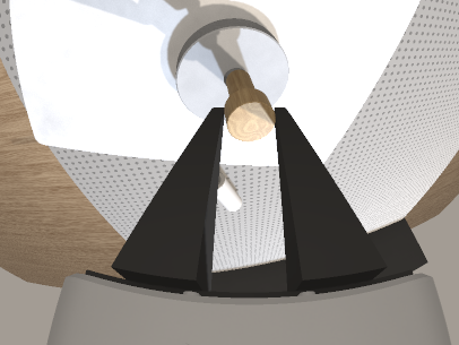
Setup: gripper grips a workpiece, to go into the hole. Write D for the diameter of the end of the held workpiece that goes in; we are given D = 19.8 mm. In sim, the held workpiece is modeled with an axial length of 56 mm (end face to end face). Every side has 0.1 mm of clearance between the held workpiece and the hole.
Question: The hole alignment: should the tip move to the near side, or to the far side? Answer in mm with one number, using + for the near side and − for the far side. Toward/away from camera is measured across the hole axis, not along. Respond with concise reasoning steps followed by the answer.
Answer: Tip at [238, 80], hole at [235, 78]
Gap along the axis ≈ 4.5 mm
Pushed straight in, it lands at [237, 77]
Its miss has a component of 0.1 px to the near side
Scale that way ≈ 1.03 px/mm
Offset = 0.1 / 1.03 = 0.1 mm
Final answer: -0.1

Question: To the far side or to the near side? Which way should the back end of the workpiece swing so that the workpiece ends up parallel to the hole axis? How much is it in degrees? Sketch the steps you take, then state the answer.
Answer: If it were straight, the workpiece would be seen about 34° from end-on
It's seen about 29° from end-on
Its back end leans 34 - 29 = 5° to the near side, so its tip points to the far side
Final answer: 5 degrees to the far side
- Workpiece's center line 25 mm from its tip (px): [243, 96]
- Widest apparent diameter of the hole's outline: 25 px
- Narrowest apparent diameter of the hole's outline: 20 px
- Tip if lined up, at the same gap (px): [236, 81]
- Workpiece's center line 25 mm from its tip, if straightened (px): [244, 99]
